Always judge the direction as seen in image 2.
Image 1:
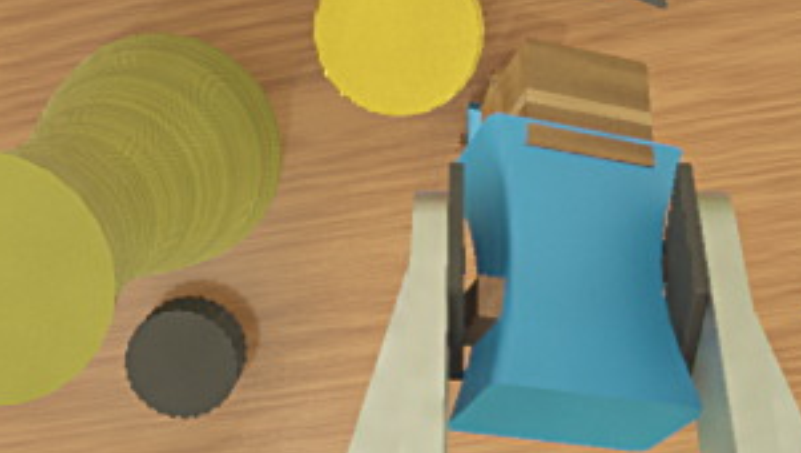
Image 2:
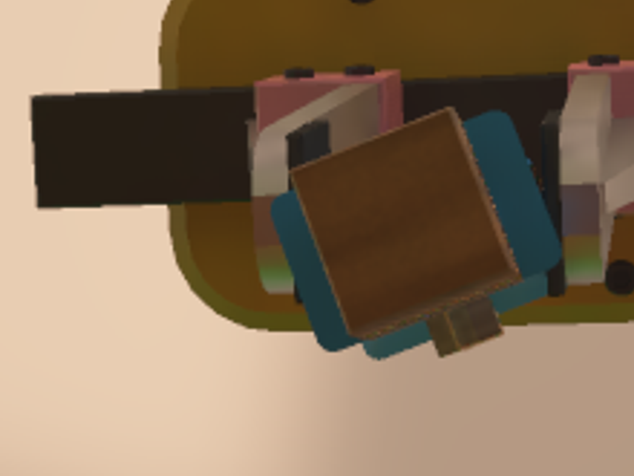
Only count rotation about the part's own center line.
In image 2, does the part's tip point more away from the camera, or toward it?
Toward
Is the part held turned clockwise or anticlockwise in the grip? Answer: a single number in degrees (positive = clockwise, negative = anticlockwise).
-20
